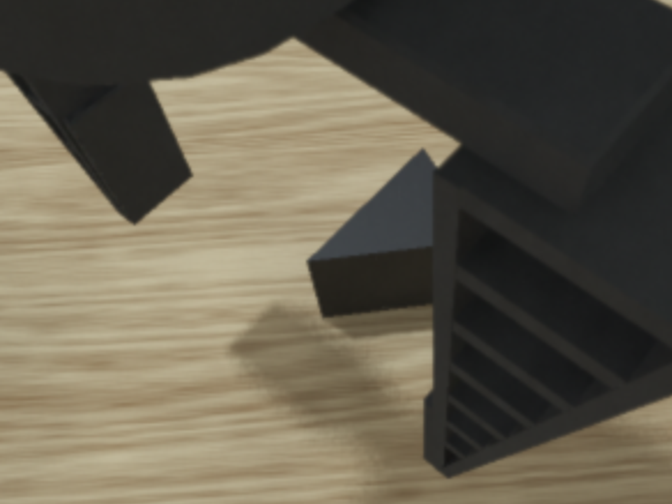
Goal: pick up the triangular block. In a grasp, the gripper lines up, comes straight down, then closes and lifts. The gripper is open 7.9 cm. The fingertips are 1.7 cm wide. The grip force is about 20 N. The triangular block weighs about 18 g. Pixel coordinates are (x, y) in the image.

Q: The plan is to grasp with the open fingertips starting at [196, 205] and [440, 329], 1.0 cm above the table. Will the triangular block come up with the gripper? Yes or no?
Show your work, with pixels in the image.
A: Way in: clear.
The fingers overlap it by 2.1 cm from their tips.
Width at the pads: 1.6 cm
Once gripped, the pads press on it about 20° from head-on.
Weight: about 18 g
Center of mass: [407, 247], 1.5 cm horizontally from the middle of where it's gripped
The pads can hold that.
Answer: Yes
